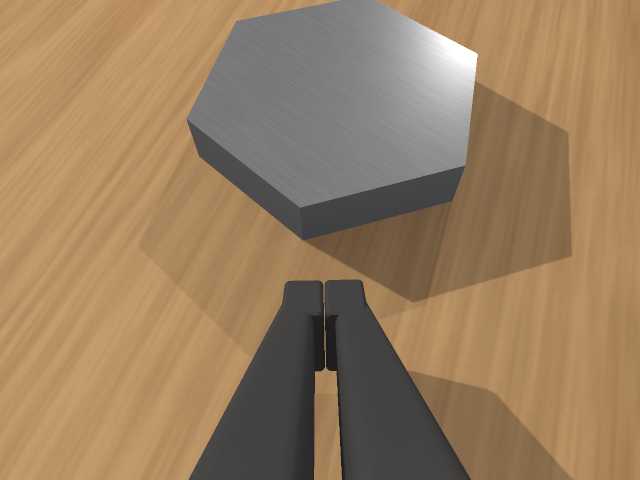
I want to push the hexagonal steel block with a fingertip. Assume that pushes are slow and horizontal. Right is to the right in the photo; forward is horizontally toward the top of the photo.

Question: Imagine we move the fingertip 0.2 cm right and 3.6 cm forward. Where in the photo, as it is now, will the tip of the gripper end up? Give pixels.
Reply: [331, 175]

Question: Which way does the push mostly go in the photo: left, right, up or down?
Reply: up

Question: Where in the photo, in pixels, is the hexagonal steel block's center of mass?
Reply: [337, 105]

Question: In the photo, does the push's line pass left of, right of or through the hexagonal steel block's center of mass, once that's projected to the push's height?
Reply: Through it

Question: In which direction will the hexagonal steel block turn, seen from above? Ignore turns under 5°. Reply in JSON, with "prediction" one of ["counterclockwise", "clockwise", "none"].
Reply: {"prediction": "none"}

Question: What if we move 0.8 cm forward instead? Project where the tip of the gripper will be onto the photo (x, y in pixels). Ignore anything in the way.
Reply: [324, 275]

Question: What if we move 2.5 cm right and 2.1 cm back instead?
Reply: [452, 404]
